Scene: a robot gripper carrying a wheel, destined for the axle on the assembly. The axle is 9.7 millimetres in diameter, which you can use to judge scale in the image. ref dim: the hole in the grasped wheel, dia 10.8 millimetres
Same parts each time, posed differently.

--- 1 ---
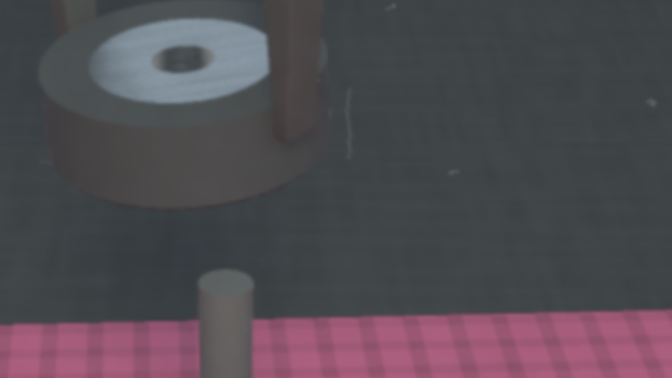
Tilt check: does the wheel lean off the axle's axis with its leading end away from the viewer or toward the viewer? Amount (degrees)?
3 degrees away
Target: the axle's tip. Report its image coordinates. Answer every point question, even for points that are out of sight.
x=225, y=282
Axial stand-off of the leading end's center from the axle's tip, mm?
25 mm

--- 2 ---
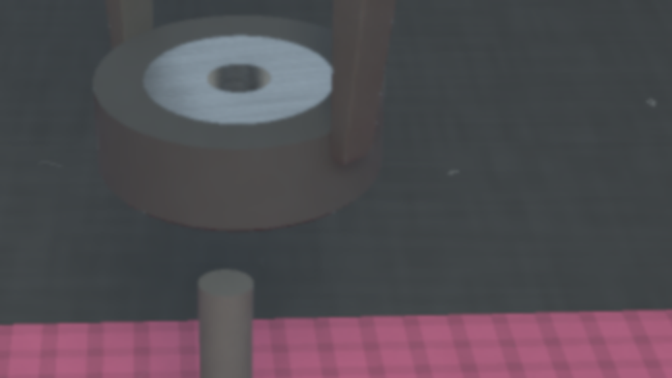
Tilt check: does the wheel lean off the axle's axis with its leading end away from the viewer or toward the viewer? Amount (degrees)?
4 degrees away
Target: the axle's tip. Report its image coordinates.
x=225, y=282
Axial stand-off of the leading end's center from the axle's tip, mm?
23 mm
